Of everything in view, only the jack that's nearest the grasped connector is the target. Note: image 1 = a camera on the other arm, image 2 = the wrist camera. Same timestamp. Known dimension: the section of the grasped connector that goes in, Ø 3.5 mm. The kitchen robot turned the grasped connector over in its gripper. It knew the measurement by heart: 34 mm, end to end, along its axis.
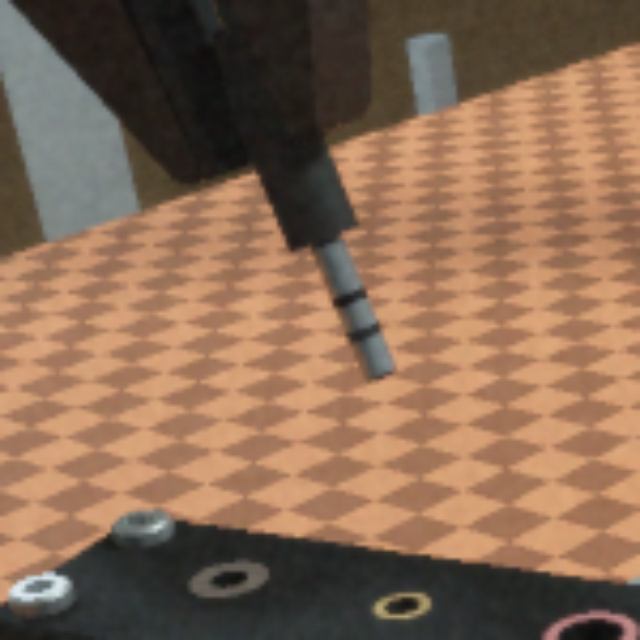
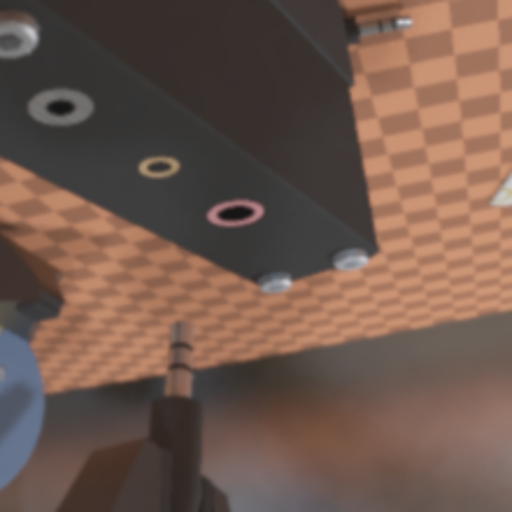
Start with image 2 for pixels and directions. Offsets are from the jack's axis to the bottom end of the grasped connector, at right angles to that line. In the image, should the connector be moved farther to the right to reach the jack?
No

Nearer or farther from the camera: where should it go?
nearer

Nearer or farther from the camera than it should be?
farther

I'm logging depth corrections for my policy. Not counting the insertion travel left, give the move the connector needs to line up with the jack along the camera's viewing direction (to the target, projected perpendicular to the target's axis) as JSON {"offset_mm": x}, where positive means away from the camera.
{"offset_mm": -1.4}

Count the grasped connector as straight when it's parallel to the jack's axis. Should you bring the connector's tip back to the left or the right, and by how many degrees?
The left, 7°

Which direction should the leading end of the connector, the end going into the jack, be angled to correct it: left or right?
left

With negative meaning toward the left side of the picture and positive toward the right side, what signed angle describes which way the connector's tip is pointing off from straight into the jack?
+7°

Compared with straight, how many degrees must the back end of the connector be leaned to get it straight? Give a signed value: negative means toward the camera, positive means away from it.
+18°
